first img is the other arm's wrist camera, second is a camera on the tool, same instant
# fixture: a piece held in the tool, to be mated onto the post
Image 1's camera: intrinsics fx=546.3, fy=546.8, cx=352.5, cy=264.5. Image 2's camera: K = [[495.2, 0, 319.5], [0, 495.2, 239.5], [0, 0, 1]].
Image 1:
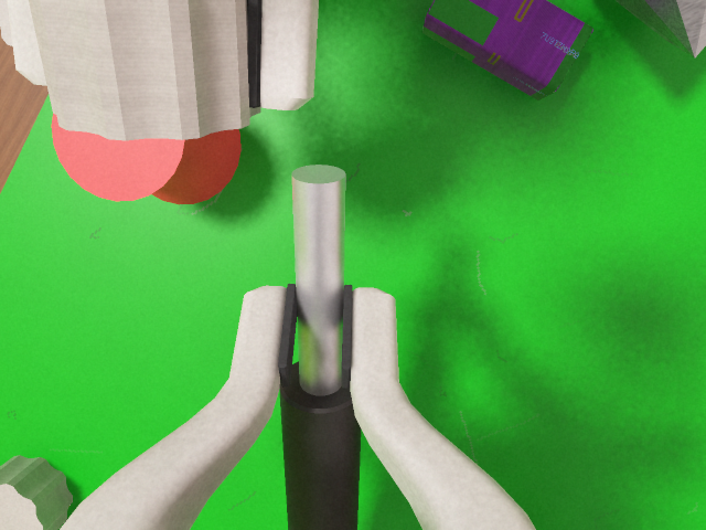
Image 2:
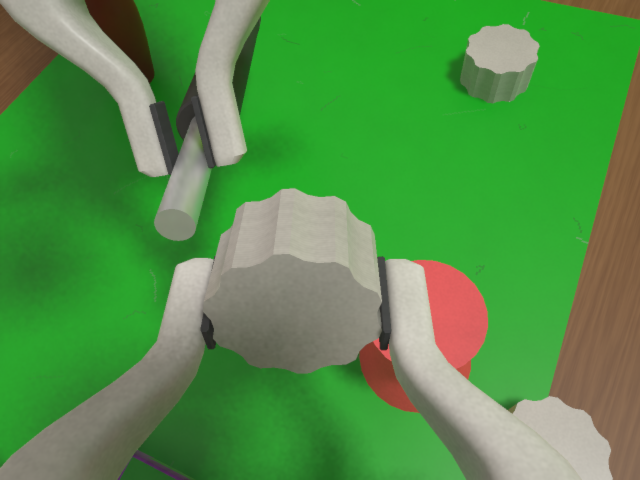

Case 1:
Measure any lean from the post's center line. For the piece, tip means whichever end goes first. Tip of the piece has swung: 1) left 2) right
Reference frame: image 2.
2
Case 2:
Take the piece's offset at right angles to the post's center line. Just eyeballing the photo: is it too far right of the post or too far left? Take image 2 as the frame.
It's too far right.
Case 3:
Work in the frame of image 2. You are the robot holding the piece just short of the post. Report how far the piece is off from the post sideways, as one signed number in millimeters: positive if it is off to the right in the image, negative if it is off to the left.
+25.3 mm
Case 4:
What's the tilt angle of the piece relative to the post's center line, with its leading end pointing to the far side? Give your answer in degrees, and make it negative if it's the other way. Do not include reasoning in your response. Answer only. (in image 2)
-0.5
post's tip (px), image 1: [318, 173]
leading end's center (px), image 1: [161, 110]
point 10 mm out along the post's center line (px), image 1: [317, 109]
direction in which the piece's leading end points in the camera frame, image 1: [-0.06, 0.86, 0.50]
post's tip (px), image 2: [175, 225]
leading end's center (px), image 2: [298, 253]
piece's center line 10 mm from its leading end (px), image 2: [296, 289]
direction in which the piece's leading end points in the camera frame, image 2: [0.01, -0.65, 0.76]
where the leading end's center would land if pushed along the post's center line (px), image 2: [299, 228]
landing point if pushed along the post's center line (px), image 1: [169, 158]
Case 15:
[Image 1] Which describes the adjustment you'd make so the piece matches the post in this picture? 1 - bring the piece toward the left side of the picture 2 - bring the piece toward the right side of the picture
2
